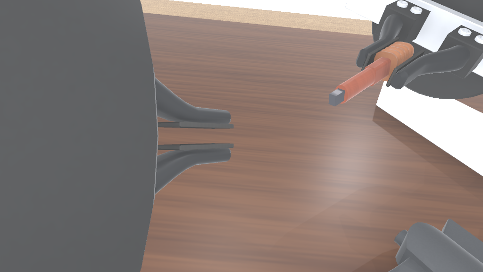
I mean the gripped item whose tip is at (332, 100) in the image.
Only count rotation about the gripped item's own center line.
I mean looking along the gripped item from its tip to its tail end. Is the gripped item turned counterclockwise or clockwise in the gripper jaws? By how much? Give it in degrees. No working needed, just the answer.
Counterclockwise, 15.6°
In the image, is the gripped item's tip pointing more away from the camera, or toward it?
Toward
